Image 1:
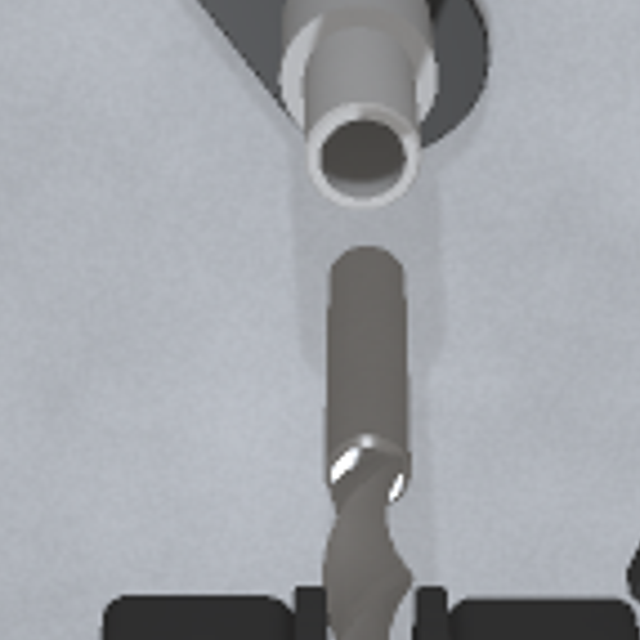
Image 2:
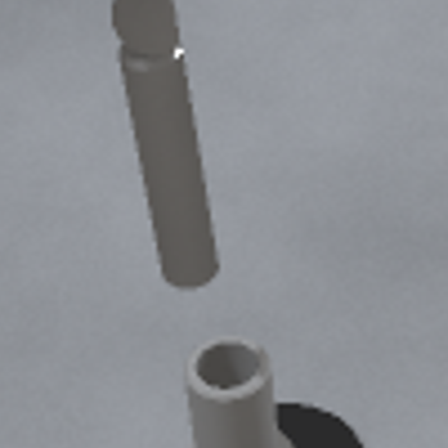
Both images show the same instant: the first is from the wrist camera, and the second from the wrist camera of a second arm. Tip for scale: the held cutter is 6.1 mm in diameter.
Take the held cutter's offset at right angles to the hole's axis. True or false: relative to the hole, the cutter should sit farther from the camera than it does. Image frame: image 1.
False
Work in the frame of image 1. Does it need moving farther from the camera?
No.
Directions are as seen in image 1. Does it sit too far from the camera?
Yes.
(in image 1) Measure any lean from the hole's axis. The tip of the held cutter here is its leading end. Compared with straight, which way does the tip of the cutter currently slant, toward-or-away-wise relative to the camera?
Toward the camera
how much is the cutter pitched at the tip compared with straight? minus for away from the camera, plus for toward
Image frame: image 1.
+2°
